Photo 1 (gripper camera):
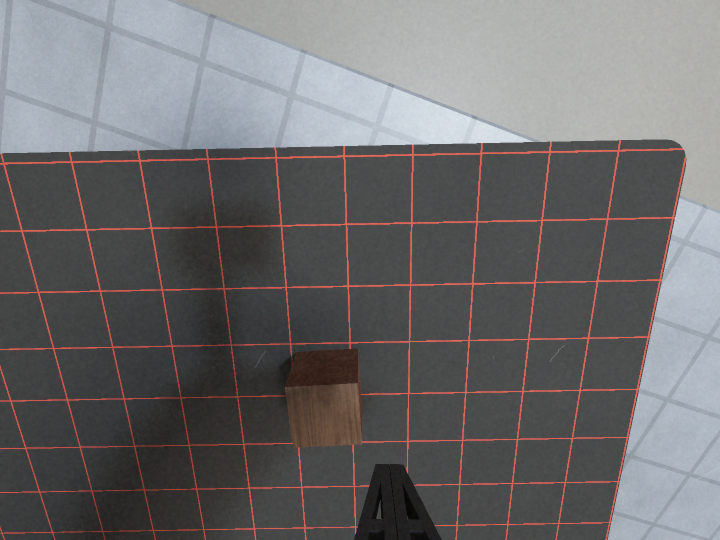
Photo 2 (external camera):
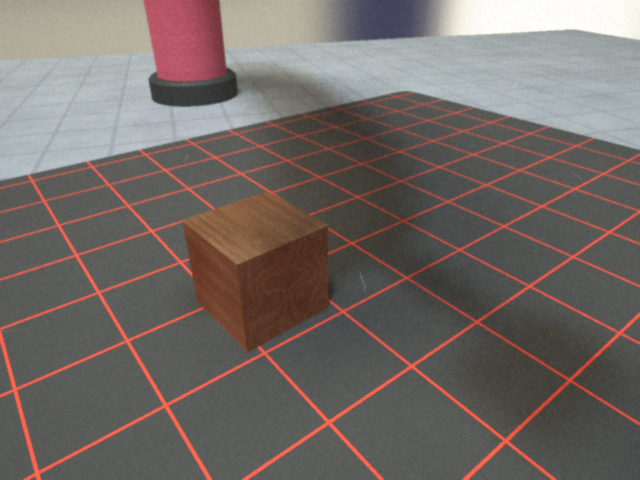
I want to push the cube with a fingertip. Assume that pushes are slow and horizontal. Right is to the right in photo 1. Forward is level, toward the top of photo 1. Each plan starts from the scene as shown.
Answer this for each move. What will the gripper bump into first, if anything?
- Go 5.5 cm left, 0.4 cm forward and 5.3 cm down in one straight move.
Nothing
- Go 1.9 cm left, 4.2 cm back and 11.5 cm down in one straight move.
The cube
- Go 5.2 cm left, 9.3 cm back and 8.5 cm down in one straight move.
Nothing
